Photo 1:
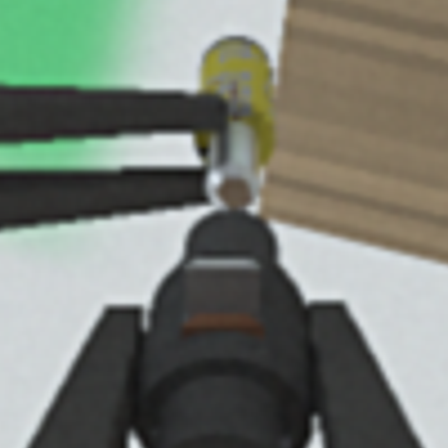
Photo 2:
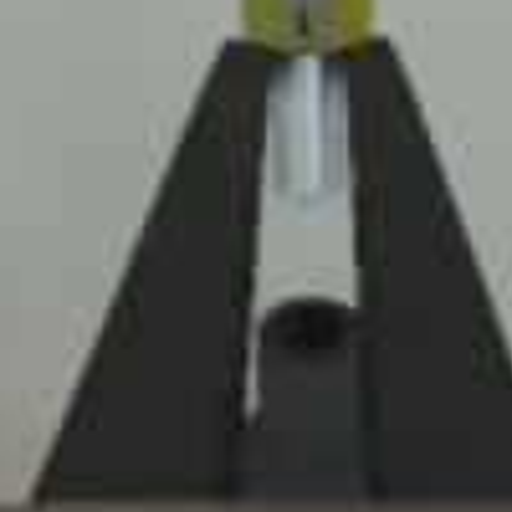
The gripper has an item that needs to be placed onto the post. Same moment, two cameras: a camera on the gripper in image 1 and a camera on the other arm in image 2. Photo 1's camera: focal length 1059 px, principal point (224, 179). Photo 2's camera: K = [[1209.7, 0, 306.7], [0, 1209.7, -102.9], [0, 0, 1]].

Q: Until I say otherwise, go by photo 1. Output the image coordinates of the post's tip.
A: (233, 191)
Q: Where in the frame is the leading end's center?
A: (231, 249)
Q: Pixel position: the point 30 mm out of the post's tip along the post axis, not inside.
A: (231, 273)
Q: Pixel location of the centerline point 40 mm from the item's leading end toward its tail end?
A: (224, 396)
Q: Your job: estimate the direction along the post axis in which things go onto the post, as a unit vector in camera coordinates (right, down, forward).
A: [0.02, -0.42, 0.91]
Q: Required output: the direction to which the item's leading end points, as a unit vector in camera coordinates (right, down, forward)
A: [0.03, -0.43, 0.90]
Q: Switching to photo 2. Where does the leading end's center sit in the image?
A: (311, 328)
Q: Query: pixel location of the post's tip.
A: (309, 191)
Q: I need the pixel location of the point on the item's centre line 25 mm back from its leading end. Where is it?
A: (313, 472)
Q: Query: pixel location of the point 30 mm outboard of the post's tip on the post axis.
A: (312, 374)
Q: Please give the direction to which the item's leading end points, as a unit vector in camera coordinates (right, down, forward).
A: [-0.01, -0.96, -0.29]
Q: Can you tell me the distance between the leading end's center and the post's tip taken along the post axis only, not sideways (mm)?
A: 22.0 mm
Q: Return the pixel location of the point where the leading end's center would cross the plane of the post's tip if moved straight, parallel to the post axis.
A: (309, 192)
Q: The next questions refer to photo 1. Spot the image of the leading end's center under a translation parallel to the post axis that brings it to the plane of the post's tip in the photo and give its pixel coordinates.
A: (232, 191)
